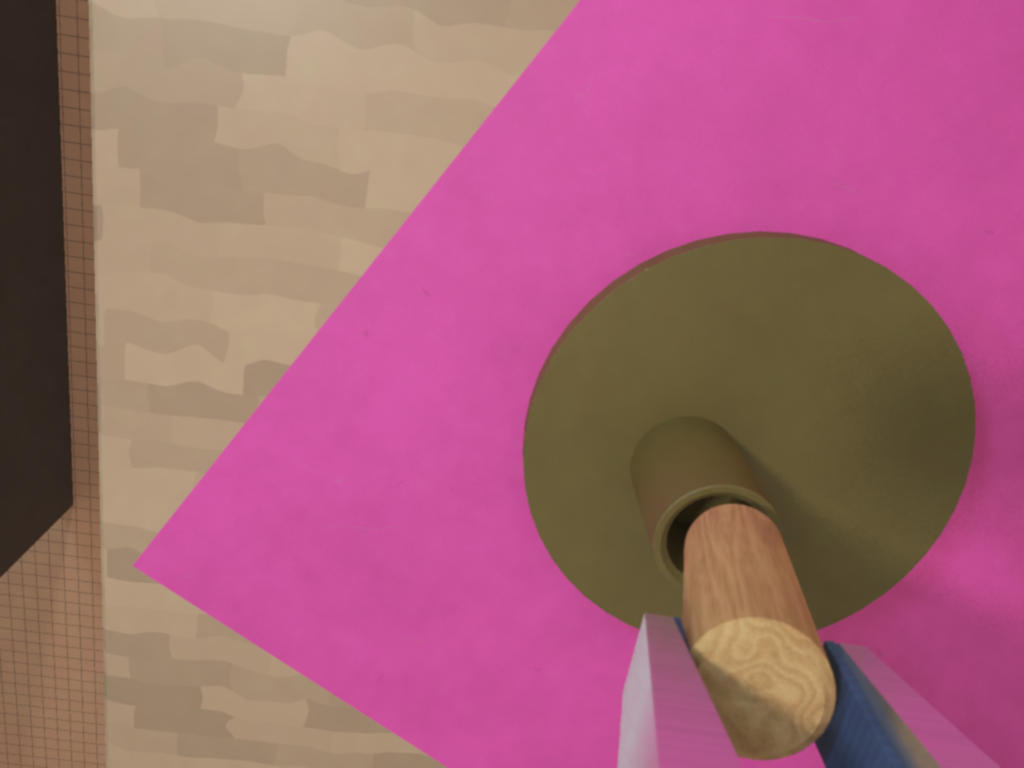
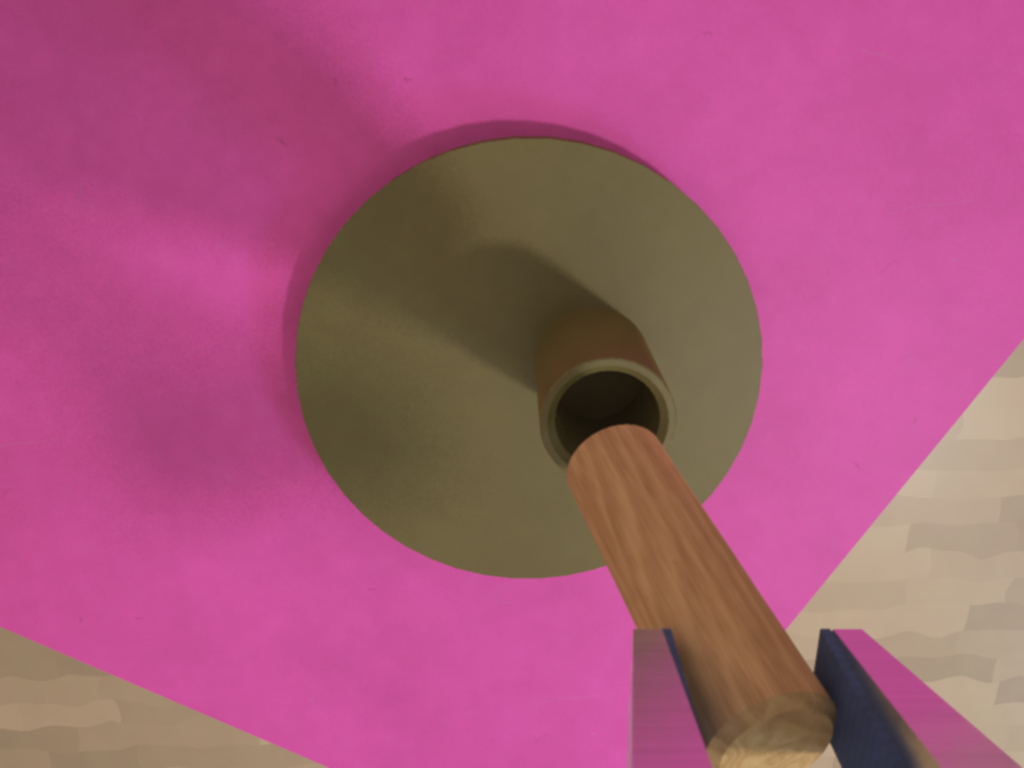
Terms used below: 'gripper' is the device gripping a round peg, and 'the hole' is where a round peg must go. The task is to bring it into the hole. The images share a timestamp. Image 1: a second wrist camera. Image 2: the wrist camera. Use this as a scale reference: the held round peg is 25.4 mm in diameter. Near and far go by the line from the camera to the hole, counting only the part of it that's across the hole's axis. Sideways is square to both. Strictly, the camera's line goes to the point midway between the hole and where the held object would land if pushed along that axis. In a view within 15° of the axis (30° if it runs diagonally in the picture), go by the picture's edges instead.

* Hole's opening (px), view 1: (717, 543)
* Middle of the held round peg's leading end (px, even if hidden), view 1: (733, 549)
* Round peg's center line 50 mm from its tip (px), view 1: (745, 619)
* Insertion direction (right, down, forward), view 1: [0.00, -0.35, 0.94]
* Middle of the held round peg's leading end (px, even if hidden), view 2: (612, 461)
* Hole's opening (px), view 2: (608, 423)
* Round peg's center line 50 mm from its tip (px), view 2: (694, 607)
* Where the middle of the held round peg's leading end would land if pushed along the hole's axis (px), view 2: (607, 442)
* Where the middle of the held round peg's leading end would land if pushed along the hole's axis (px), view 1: (722, 526)
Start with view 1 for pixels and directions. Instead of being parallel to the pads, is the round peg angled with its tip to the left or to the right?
Right
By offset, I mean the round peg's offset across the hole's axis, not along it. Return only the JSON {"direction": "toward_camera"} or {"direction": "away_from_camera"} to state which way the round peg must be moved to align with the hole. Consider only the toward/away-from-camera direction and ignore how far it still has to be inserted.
{"direction": "away_from_camera"}
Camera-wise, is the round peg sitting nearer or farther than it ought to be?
nearer
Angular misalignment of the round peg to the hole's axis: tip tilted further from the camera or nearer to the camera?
Further
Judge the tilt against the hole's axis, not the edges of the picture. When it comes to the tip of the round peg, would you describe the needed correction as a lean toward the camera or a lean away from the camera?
Toward
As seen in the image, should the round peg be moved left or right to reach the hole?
Left
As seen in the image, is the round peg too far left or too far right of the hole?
Too far right
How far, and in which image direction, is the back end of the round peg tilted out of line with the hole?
4.6° to the left
